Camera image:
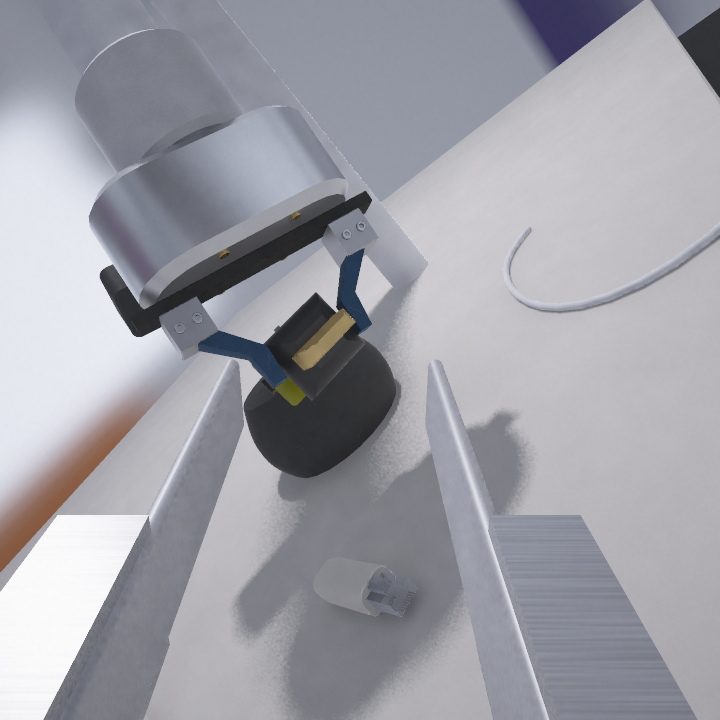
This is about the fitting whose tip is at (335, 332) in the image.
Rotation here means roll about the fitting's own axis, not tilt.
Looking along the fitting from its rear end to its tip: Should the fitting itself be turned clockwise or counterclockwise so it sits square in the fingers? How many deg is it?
14° counterclockwise
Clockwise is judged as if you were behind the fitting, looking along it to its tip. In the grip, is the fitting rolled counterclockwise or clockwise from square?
Clockwise
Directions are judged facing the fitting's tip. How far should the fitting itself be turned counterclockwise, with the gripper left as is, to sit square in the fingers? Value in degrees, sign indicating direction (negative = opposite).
-14
